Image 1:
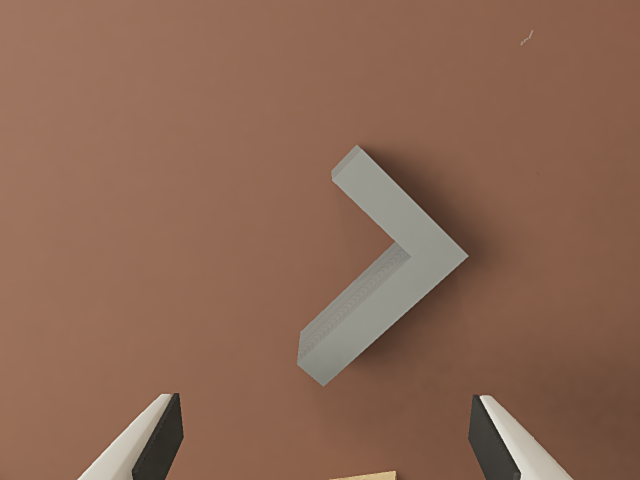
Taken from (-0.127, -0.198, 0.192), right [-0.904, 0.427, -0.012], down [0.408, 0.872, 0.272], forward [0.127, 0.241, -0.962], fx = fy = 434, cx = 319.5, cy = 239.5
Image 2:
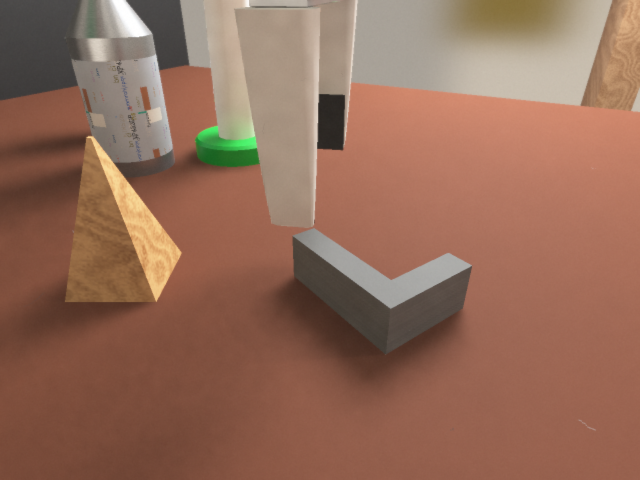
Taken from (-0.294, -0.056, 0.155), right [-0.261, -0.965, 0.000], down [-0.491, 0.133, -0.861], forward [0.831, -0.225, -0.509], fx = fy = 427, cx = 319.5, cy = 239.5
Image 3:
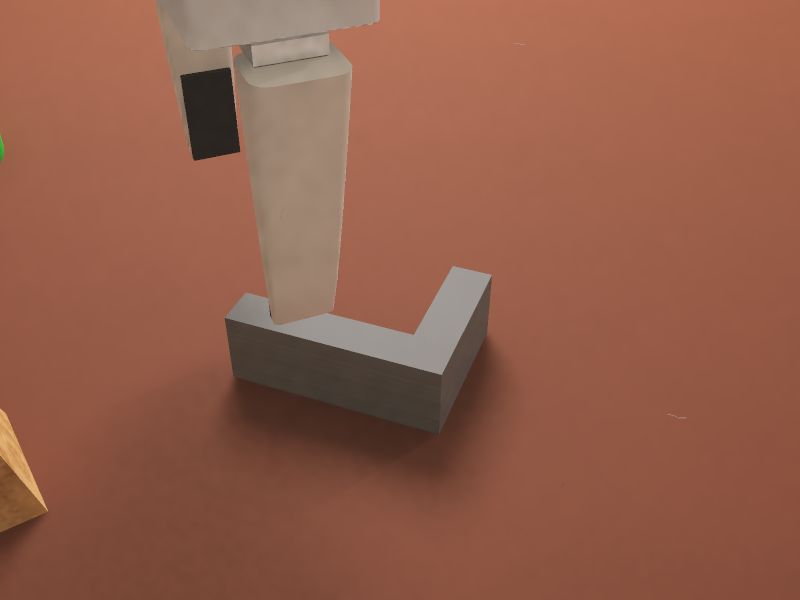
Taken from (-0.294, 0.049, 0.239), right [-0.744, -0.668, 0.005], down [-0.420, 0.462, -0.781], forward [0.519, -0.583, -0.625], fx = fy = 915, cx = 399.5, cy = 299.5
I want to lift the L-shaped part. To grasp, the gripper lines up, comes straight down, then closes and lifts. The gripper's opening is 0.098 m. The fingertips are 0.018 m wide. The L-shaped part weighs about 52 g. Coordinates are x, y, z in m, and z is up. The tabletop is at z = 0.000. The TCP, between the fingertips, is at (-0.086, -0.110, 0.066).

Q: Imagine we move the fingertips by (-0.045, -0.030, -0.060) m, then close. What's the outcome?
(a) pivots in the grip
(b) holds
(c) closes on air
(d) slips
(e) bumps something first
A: b

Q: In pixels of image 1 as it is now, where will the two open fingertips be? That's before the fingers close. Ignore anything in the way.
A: (278, 237) and (500, 237)

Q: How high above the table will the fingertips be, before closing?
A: 0.006 m

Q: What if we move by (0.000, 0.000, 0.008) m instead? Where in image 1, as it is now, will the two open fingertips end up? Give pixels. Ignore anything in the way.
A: (174, 431) and (478, 433)
